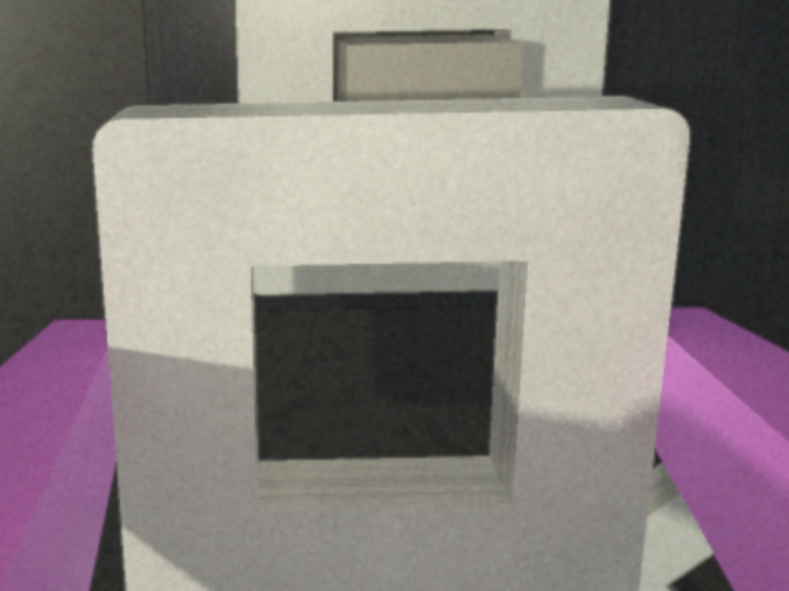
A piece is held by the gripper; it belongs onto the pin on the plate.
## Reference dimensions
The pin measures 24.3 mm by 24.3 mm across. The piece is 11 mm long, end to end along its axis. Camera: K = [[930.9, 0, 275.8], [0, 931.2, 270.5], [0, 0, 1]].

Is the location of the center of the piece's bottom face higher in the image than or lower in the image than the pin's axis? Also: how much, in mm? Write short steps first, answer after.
Leading end at (375, 351), pin at (432, 131)
Gap along the axis ≈ 35.2 mm
Pushed straight on, it lands at (349, 262)
Its miss has a component of 130.5 px toward the bottom of the picture
Scale that way ≈ 6.76 px/mm
Offset = 130.5 / 6.76 = 19.3 mm
Final answer: lower, 19.3 mm
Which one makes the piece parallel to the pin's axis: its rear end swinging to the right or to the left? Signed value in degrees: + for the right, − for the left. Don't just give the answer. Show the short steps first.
Leading end at (375, 351)
10 mm back along its center line: (386, 388)
If it were straight, that would be at (386, 388)
The difference has a component of 0.0 px to the left
At about 9.85 px/mm, that's 0.0 / 9.85 = 0.0 mm
Its rear end leans asin(0.0 / 10) = 0° that way
Final answer: 0
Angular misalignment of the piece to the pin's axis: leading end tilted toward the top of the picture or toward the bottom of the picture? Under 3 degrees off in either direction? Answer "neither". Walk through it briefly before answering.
Leading end at (375, 351)
10 mm back along its center line: (386, 388)
If it were straight, that would be at (386, 388)
The difference has a component of 0.0 px toward the bottom of the picture
At about 9.07 px/mm, that's 0.0 / 9.07 = 0.0 mm
Its rear end leans asin(0.0 / 10) = 0° that way
Final answer: neither
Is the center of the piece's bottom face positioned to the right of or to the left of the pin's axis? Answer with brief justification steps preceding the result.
Leading end at (375, 351), pin at (432, 131)
Gap along the axis ≈ 35.2 mm
Pushed straight on, it lands at (349, 262)
Its miss has a component of 78.0 px to the left
Scale that way ≈ 6.89 px/mm
Offset = 78.0 / 6.89 = 11.3 mm
Final answer: left
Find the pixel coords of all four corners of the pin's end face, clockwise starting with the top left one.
(347, 45), (522, 41), (513, 213), (346, 216)
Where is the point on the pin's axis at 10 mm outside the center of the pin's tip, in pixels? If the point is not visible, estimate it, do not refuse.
(445, 142)
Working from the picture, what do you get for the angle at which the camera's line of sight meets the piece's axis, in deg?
23 degrees
